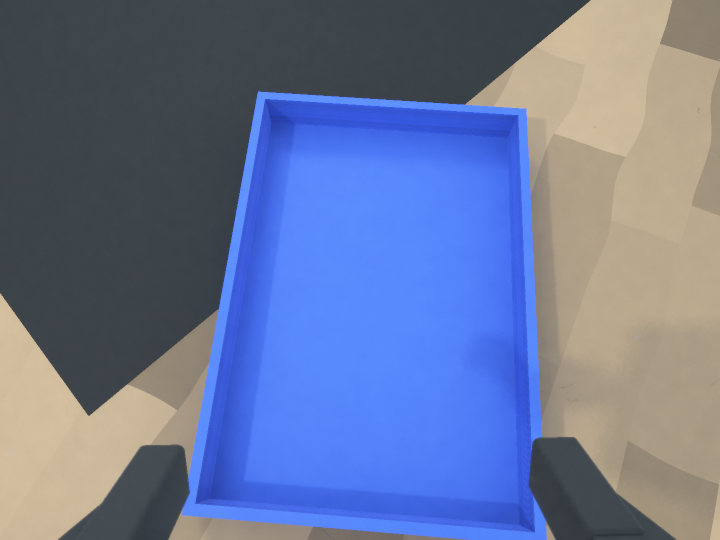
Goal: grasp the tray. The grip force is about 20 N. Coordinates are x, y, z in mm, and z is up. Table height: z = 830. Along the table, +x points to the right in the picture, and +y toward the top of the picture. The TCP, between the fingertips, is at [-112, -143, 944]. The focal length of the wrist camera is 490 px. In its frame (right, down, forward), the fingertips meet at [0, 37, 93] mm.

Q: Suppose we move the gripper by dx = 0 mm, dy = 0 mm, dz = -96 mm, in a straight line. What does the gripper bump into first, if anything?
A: Nothing

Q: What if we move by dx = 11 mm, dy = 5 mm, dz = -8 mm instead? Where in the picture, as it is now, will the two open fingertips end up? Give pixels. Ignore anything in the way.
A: [257, 440] and [565, 434]

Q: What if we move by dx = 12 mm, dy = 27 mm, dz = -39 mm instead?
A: [286, 360] and [514, 356]

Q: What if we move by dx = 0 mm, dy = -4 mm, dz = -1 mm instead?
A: [186, 489] and [530, 483]

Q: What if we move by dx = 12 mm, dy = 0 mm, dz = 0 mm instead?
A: [249, 469] and [590, 462]

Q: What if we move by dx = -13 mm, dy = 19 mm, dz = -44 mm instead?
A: [200, 391] and [425, 387]
